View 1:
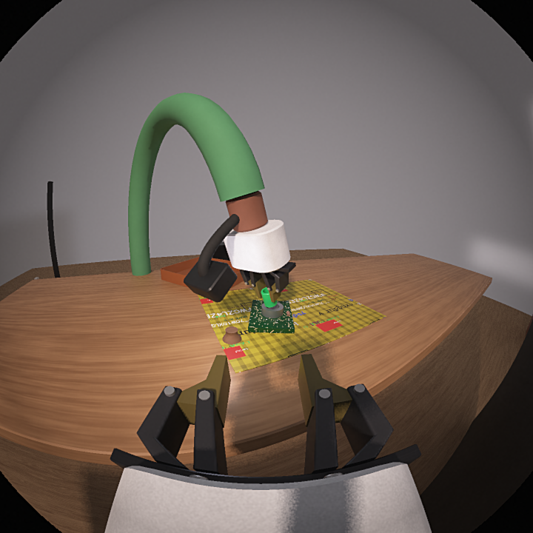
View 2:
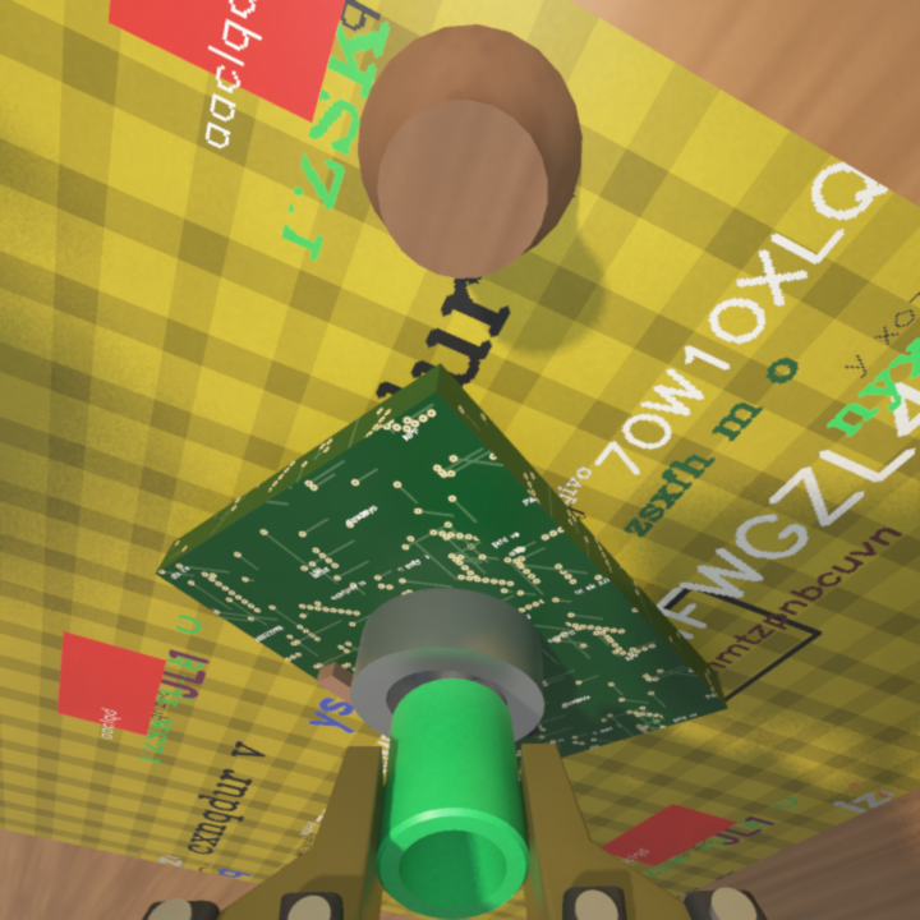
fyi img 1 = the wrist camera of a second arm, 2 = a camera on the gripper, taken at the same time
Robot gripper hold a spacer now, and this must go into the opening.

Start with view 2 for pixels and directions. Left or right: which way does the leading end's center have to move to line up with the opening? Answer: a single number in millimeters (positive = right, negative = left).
-1.2
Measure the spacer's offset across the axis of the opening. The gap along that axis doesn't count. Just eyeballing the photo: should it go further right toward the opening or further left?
It should go further left.
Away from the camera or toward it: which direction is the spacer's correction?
Away from the camera.
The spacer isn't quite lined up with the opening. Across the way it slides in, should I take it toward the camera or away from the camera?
away
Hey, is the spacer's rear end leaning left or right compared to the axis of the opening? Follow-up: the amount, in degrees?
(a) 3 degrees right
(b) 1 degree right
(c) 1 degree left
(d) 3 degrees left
a
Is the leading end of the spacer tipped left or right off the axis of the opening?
Left
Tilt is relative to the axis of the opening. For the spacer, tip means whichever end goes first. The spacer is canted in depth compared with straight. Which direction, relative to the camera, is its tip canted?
Away from the camera
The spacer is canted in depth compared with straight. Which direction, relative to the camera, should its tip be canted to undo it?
Toward the camera
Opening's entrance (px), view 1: (272, 306)
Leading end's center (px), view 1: (270, 303)
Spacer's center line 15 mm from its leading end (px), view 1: (269, 295)
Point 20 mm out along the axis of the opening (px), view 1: (273, 295)
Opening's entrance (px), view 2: (446, 704)
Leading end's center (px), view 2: (451, 727)
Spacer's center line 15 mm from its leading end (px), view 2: (452, 801)
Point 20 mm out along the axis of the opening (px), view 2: (437, 820)
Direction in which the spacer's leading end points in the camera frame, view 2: [-0.02, -0.35, 0.94]
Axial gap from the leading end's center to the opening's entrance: 5.9 mm
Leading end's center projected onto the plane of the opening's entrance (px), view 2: (454, 696)
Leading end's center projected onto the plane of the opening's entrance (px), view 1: (270, 306)
